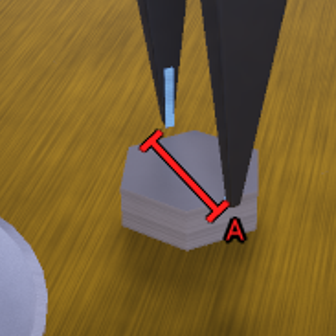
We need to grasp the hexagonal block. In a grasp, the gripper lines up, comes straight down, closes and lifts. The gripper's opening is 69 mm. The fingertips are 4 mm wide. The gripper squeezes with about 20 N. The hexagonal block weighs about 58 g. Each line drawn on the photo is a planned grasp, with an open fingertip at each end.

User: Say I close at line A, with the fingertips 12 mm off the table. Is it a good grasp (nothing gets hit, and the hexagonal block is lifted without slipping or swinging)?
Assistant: No
